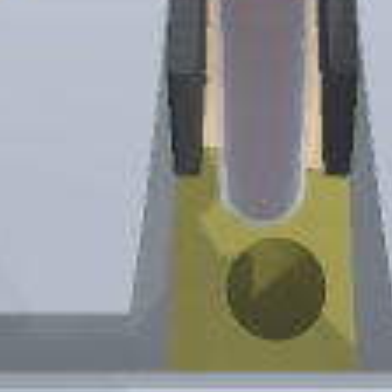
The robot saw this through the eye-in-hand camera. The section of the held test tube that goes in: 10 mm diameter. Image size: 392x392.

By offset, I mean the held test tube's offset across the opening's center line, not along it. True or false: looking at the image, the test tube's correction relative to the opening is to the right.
True
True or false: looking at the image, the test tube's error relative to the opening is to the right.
False
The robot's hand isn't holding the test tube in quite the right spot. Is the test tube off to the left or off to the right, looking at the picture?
It's off to the left.
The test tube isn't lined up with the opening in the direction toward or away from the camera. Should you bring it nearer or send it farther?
Nearer
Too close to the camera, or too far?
Too far.
